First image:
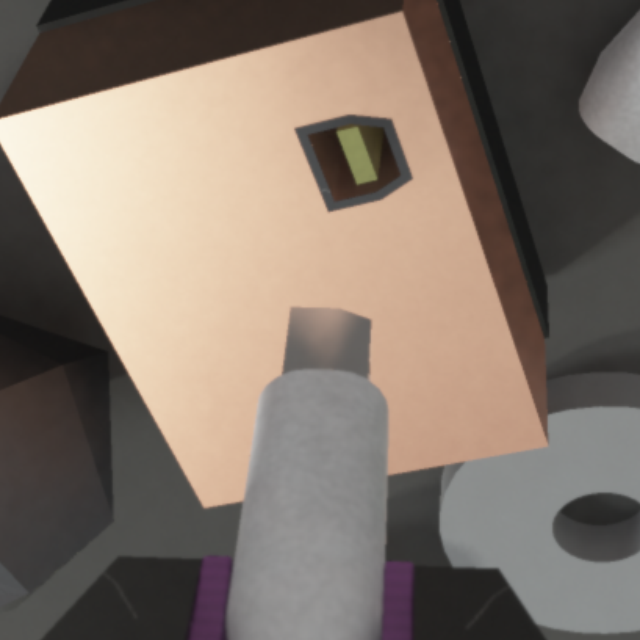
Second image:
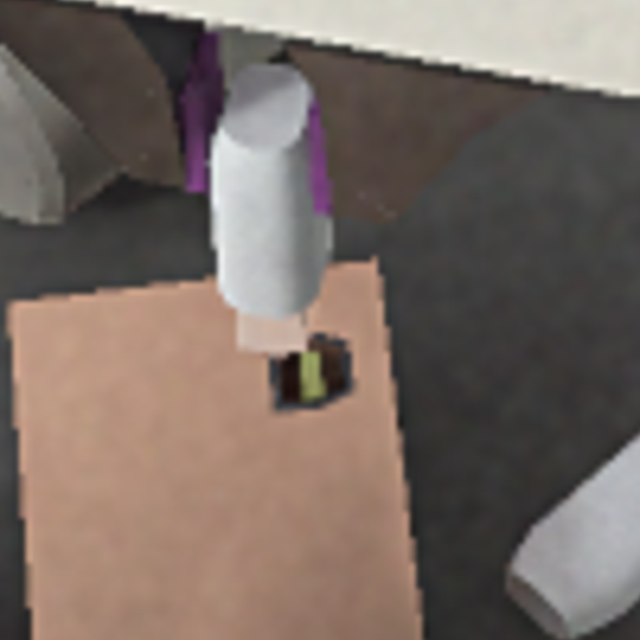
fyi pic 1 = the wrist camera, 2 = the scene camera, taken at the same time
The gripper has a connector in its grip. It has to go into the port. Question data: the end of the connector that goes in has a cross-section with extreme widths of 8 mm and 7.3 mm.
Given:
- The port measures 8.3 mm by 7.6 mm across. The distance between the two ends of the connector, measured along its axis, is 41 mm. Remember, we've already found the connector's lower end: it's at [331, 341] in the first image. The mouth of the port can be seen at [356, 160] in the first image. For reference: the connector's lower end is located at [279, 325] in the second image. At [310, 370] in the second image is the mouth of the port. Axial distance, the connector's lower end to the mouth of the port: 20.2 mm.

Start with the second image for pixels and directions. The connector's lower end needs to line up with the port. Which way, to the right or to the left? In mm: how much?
2.8 mm right

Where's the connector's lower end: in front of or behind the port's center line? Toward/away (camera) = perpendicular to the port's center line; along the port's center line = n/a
in front

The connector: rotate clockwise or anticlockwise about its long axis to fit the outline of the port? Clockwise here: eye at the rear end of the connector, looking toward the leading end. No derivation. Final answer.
anticlockwise

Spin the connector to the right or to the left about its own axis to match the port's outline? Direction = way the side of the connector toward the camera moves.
right

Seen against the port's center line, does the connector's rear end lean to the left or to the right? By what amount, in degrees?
3° right

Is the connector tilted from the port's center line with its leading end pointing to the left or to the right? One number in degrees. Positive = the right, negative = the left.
-3
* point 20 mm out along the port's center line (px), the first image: [337, 281]
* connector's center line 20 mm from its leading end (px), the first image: [317, 497]
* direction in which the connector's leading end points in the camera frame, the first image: [0.04, -0.61, 0.79]
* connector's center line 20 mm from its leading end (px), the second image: [273, 223]
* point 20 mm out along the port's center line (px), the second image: [298, 276]
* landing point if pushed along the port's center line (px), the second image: [292, 419]
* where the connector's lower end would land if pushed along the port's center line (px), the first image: [350, 215]

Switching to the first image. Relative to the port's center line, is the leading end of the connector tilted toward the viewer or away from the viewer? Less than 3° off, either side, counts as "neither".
neither
